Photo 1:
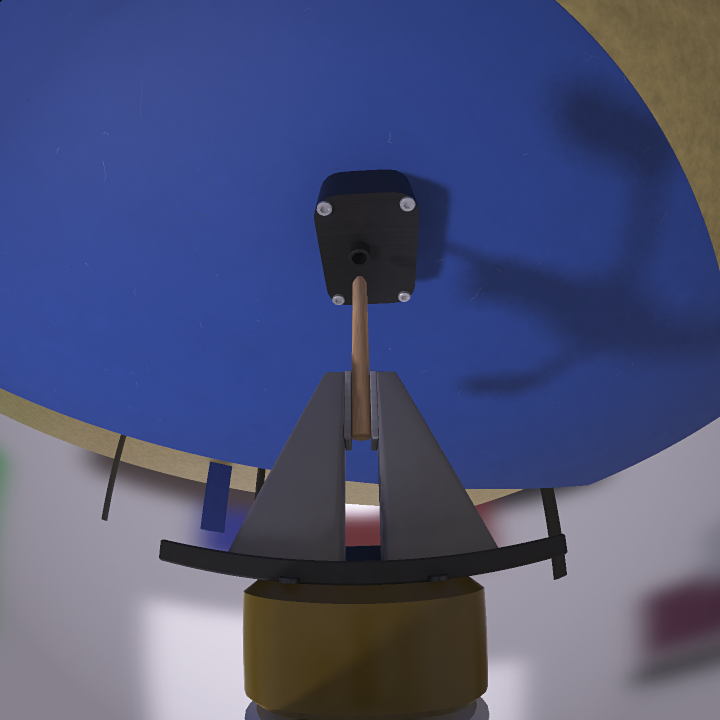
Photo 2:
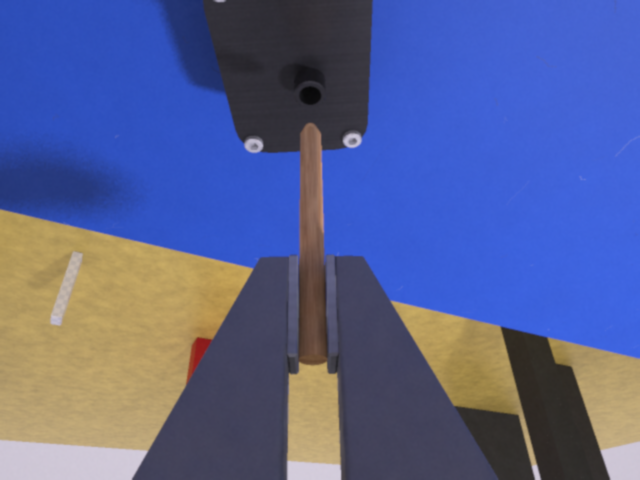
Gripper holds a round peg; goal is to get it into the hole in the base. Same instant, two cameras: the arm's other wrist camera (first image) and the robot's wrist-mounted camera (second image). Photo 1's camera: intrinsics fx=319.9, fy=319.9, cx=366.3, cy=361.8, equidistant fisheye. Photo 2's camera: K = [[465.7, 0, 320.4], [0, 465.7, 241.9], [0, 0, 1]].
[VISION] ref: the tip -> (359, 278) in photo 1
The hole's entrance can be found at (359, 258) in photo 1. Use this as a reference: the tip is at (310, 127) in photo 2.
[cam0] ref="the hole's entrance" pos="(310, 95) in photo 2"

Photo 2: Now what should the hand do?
It's lined up and straight, so guide it straight in.
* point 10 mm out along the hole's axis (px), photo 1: (359, 272)
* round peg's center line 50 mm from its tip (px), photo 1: (360, 378)
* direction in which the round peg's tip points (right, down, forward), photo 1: [-0.02, -0.81, 0.58]
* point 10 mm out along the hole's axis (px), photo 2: (310, 117)
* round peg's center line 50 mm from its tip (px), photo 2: (312, 273)
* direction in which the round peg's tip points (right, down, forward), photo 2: [-0.02, -0.81, 0.58]
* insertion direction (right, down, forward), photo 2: [-0.02, -0.82, 0.58]
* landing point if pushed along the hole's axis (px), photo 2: (310, 95)
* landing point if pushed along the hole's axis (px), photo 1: (359, 258)
